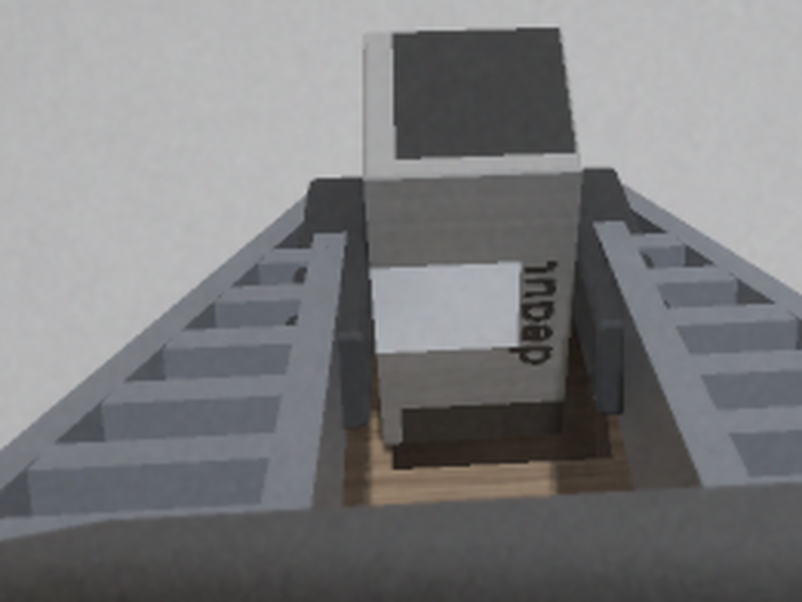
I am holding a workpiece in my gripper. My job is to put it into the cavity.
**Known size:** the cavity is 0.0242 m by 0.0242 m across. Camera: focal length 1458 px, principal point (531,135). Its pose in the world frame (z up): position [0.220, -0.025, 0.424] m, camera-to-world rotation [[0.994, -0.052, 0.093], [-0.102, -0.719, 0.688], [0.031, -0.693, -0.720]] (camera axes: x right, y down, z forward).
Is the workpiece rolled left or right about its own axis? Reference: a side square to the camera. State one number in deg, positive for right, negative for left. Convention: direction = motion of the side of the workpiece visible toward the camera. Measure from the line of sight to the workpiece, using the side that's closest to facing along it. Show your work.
Across its leading end, its midline runs from (383,371) to (553,363)
Square to the camera, that would run from (383,368) to (553,366)
So it's rolled about 3° right
Answer: 3

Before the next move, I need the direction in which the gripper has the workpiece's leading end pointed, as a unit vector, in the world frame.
[0.00, -0.01, -1.00]

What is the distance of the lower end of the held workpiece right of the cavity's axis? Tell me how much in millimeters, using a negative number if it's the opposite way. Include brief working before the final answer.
Leading end at (468,367), cavity at (496,372)
Gap along the axis ≈ 2.9 mm
Pushed straight in, it lands at (468,381)
Its miss has a component of 27.2 px left
Scale that way ≈ 8.73 px/mm
Offset = 27.2 / 8.73 = 3.1 mm
Answer: -3.1

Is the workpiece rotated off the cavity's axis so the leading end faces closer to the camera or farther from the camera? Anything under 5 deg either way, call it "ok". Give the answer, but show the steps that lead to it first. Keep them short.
Leading end at (468,367)
30 mm back along its center line: (468,189)
If it were straight, that would be at (468,190)
The difference has a component of 1.6 px farther from the camera
At about 7.61 px/mm, that's 1.6 / 7.61 = 0.2 mm
Its upper end leans asin(0.2 / 30) = 0° that way
Answer: ok

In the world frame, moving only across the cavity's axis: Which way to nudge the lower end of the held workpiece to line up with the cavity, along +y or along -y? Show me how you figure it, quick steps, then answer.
Move right ≈ 3.1 mm, along [1.00, -0.09, 0.00]
Move farther from the camera ≈ 1.3 mm, along [0.09, 1.00, 0.00]
y: 3.1 × -0.09 + 1.3 × 1.0 = 1.0 mm
Answer: +y

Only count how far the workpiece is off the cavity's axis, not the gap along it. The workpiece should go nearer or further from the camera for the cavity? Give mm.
Further, 1.3 mm.

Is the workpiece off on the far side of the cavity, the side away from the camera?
No

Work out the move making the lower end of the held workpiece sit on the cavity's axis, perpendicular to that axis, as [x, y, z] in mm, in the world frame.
[3.2, 1.1, 0.0]

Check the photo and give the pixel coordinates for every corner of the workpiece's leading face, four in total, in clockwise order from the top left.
(382,303), (546,296), (561,436), (383,445)

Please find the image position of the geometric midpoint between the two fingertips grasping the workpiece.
(464,211)

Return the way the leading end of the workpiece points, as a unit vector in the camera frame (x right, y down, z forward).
[-0.03, 0.70, 0.72]
